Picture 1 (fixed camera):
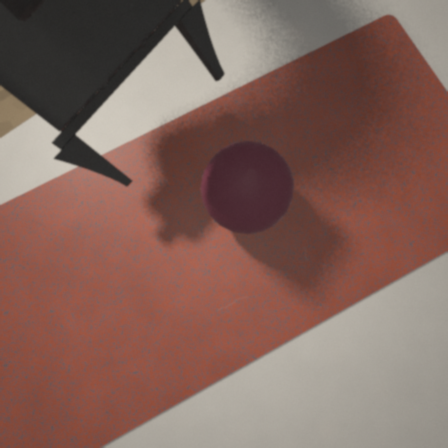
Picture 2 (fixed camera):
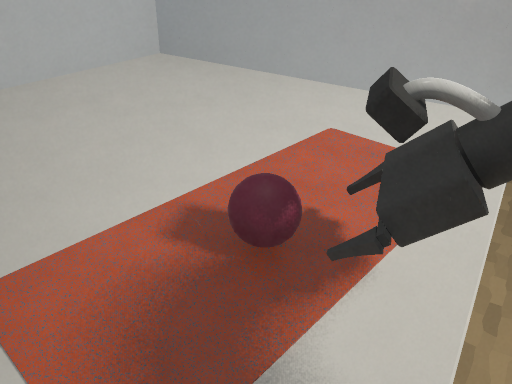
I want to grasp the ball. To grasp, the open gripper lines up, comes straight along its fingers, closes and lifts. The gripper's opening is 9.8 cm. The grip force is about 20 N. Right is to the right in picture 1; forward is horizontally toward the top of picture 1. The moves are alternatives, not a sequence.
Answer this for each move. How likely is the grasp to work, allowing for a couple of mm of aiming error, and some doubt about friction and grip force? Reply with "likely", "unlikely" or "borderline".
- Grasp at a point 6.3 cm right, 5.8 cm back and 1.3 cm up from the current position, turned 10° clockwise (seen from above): unlikely
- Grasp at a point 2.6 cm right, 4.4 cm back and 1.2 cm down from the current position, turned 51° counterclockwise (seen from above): unlikely
